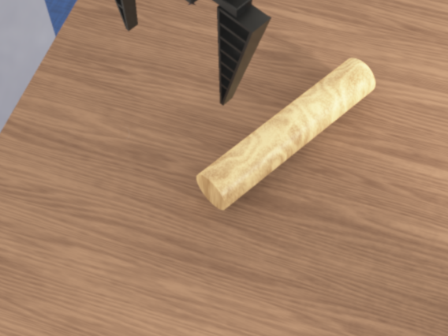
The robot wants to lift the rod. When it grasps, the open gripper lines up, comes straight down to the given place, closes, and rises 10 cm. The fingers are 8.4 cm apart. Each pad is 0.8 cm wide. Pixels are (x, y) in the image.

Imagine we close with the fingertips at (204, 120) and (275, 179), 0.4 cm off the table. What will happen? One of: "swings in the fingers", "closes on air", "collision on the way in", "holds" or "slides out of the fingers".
holds
